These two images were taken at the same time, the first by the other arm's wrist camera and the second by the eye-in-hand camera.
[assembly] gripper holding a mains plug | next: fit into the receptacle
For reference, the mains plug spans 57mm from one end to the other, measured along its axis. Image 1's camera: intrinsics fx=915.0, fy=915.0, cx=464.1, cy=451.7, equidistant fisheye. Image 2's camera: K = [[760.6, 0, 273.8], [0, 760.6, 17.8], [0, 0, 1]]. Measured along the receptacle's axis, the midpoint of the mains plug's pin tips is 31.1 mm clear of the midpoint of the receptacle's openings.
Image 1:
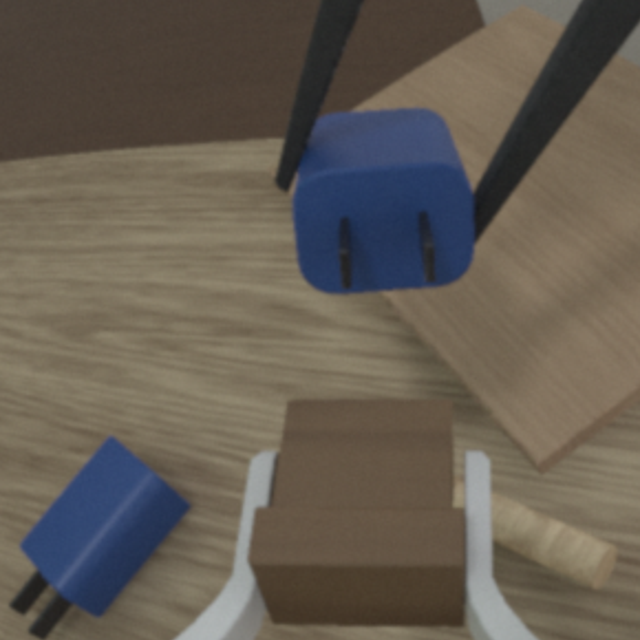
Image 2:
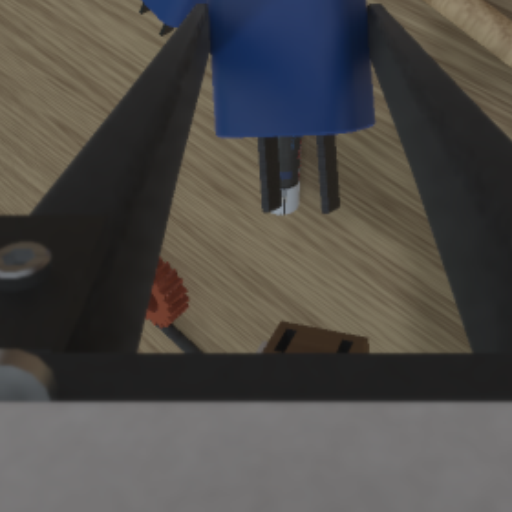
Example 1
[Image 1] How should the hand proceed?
Swing the mains plug's tail end 4 degrees right and 19 degrees to the near side, pivoting on its tip. Shift the mains plug 0.6 mm to the near side. Then push it straight in.

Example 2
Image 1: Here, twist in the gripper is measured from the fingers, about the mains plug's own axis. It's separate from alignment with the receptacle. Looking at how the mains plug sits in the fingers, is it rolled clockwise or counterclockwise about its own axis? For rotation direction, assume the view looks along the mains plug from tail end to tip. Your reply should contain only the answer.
Clockwise
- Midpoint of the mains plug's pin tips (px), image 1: (387, 267)
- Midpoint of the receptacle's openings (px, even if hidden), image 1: (373, 428)
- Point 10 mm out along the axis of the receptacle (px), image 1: (378, 369)
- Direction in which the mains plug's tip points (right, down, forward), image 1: [0.11, 0.56, -0.82]
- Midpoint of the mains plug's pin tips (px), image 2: (301, 211)
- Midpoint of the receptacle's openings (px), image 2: (313, 346)
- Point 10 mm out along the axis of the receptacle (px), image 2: (309, 304)
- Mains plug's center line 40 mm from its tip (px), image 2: (287, 10)
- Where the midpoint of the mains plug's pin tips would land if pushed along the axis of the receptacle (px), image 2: (314, 344)
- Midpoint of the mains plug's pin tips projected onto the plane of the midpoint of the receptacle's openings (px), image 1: (373, 431)
